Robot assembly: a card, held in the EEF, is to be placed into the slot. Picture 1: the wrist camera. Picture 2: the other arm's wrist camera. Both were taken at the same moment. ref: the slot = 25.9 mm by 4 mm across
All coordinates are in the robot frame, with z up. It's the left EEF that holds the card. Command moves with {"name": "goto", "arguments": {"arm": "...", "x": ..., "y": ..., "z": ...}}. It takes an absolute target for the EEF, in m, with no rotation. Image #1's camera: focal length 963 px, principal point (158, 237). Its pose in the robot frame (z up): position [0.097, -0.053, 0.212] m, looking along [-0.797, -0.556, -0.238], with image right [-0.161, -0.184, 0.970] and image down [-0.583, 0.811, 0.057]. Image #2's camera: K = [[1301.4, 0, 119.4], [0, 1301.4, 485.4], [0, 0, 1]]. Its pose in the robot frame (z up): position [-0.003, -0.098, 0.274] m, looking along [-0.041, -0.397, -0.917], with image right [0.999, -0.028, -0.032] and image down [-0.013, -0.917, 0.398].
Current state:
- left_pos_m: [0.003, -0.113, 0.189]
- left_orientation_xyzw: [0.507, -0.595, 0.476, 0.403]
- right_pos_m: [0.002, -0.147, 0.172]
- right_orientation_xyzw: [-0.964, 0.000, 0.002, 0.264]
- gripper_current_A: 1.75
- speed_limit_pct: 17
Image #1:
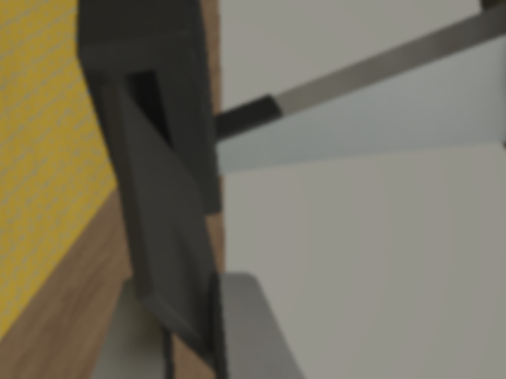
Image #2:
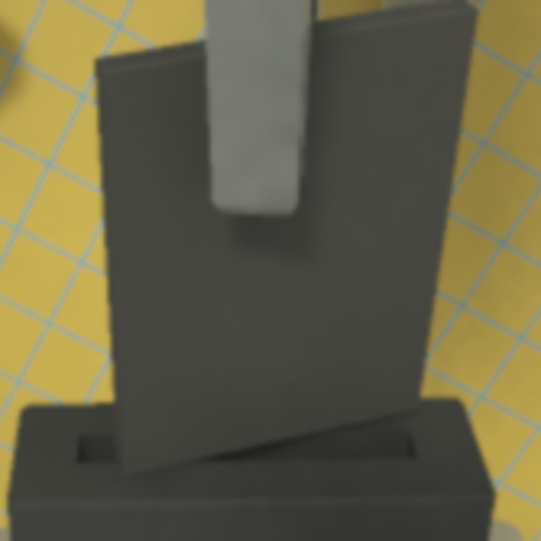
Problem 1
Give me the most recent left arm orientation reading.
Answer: [0.507, -0.595, 0.476, 0.403]
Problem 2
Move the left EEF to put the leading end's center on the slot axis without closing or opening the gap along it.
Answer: {"name": "goto", "arguments": {"arm": "left", "x": 0.001, "y": -0.113, "z": 0.189}}
